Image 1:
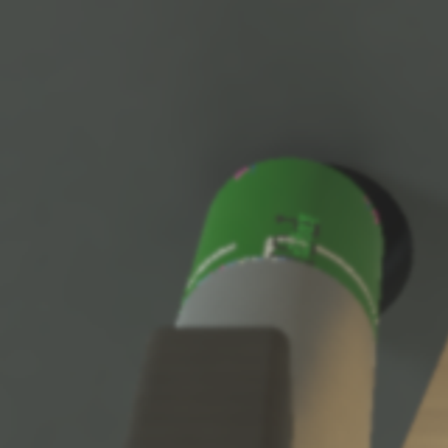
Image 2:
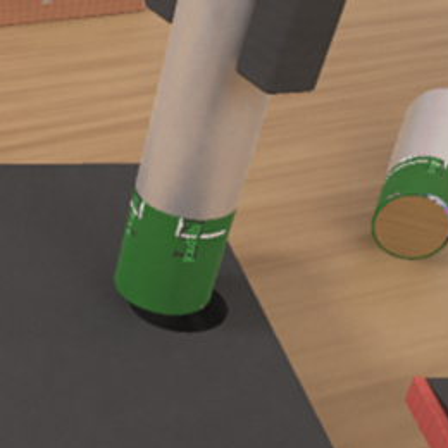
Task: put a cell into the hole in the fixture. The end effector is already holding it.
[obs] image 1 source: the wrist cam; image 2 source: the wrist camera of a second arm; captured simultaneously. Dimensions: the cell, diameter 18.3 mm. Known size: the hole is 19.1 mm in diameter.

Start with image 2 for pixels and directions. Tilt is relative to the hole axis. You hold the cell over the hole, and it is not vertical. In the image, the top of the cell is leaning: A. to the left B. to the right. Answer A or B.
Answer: B
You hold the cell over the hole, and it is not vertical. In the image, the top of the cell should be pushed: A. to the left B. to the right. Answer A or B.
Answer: A
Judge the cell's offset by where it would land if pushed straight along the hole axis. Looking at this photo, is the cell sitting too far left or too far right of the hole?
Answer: It's sitting too far left.
